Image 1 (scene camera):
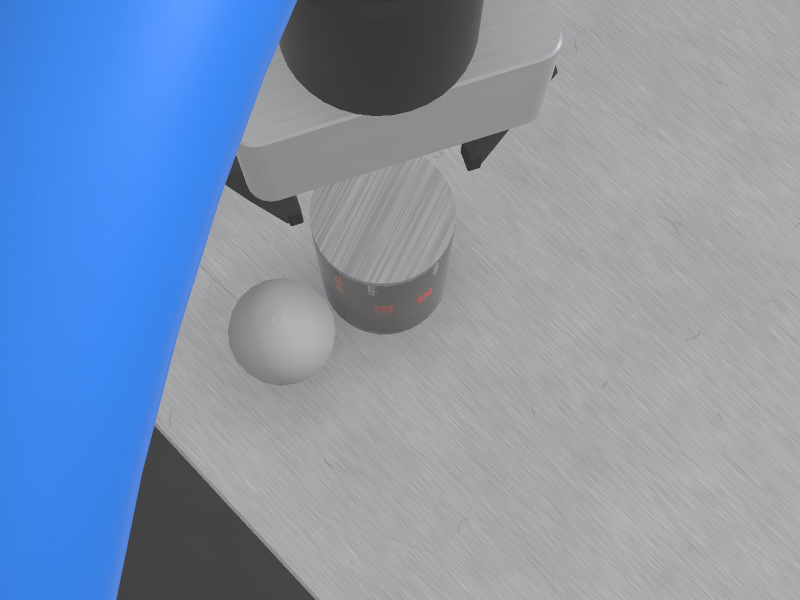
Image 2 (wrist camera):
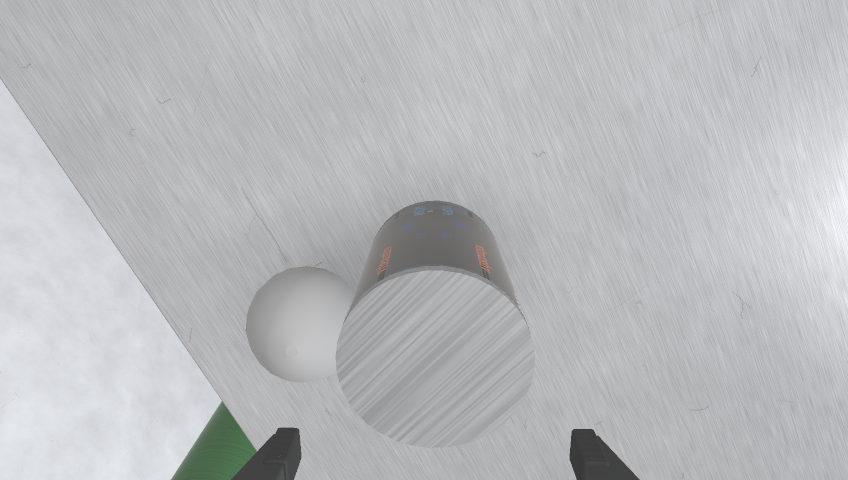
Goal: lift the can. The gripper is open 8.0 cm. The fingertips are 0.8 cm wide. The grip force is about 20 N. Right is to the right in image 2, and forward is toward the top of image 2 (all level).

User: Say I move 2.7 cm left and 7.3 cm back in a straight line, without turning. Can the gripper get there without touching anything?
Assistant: Yes
